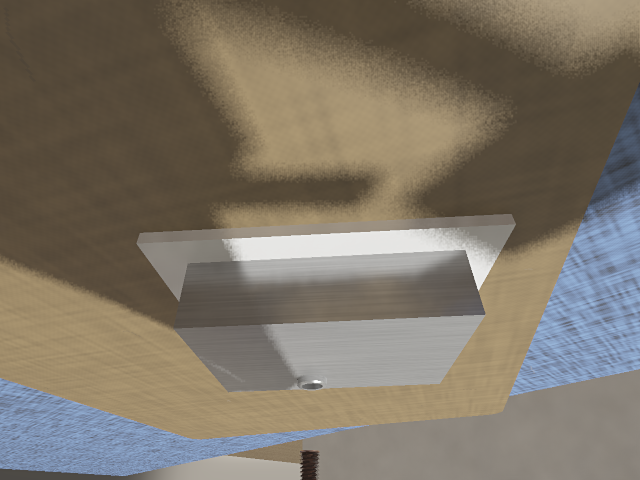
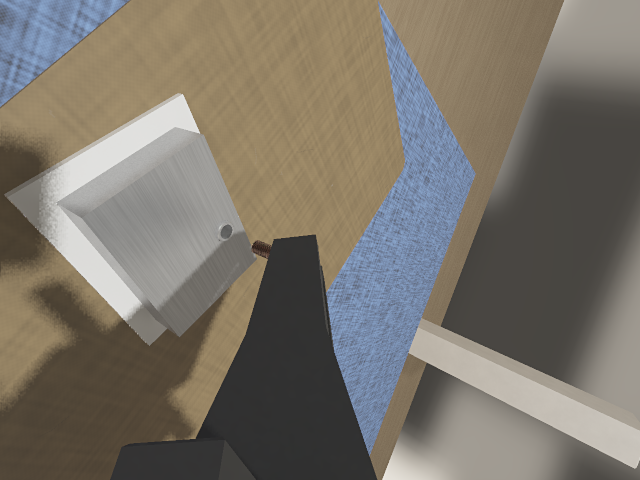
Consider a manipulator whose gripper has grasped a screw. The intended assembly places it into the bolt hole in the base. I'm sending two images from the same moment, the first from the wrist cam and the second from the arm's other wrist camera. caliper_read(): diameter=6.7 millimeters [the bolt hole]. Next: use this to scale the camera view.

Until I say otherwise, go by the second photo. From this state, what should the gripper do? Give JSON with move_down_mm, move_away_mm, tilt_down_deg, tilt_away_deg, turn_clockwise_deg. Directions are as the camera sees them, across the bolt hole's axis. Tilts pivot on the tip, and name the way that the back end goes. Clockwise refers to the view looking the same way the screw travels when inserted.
{"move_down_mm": -0.5, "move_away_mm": -0.7, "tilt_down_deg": 1, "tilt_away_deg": -3, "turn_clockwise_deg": 0}
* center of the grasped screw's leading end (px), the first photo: (309, 450)
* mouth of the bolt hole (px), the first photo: (312, 386)
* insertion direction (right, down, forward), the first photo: [-0.02, -0.80, 0.60]
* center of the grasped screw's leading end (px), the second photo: (255, 246)
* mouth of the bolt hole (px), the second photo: (226, 231)
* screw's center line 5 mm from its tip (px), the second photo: (264, 250)
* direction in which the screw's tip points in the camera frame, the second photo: [-0.83, -0.31, 0.46]
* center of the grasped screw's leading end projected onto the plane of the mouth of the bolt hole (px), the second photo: (227, 233)
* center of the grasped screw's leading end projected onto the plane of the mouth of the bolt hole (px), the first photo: (309, 386)

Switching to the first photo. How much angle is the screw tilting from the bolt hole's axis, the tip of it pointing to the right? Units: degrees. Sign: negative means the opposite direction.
2

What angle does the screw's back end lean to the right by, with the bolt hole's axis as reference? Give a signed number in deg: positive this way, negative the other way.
-2
